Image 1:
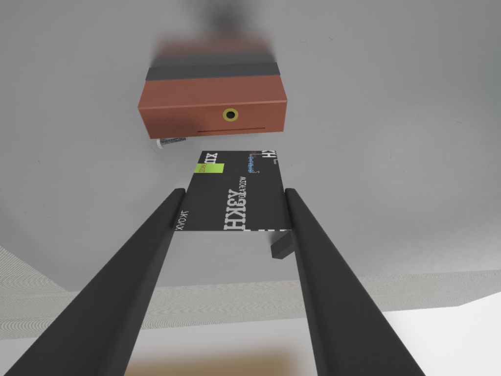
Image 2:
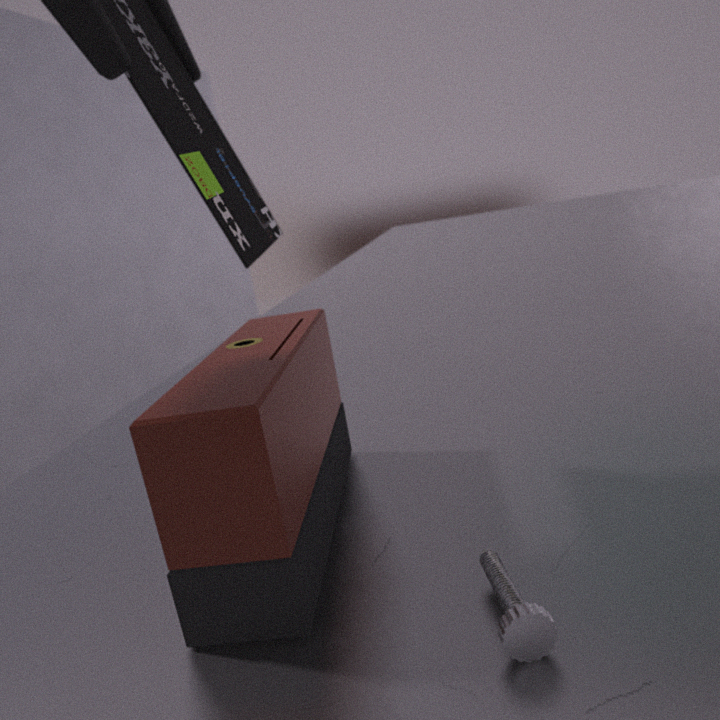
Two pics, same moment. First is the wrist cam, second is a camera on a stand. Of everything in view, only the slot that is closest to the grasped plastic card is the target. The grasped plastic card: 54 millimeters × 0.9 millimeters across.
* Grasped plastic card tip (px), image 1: x=239, y=151
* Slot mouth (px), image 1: x=231, y=129
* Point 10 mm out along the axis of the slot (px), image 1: x=232, y=138
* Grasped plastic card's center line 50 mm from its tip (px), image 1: x=235, y=187
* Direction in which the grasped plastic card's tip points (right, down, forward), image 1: [0.00, -0.54, 0.84]
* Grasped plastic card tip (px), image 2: x=267, y=249
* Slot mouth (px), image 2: x=288, y=336
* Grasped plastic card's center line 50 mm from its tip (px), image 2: x=175, y=97
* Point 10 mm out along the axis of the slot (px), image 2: x=281, y=305
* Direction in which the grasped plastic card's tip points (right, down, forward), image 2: [0.49, 0.83, 0.28]
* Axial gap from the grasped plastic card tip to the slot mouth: 27.4 mm
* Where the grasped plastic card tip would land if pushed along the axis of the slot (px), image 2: x=284, y=334
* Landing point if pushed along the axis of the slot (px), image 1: x=237, y=127
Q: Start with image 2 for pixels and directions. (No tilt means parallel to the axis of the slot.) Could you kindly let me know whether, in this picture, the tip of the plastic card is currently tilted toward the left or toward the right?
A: The tip is tilted toward the right.
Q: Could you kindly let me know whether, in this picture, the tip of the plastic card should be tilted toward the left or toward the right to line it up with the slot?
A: The tip should be tilted toward the left.
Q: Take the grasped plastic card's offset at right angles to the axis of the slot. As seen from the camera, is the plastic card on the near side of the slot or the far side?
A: far
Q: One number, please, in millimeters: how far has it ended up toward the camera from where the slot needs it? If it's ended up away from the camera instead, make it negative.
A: -4.8 mm
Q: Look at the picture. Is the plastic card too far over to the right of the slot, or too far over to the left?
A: left
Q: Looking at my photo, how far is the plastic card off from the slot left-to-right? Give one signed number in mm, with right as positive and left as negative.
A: -1.1 mm
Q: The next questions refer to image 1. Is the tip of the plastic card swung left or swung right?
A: It's swung right.
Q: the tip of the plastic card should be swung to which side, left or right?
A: left
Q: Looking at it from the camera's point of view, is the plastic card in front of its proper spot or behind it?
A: front
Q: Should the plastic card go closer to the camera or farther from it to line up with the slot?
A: Farther
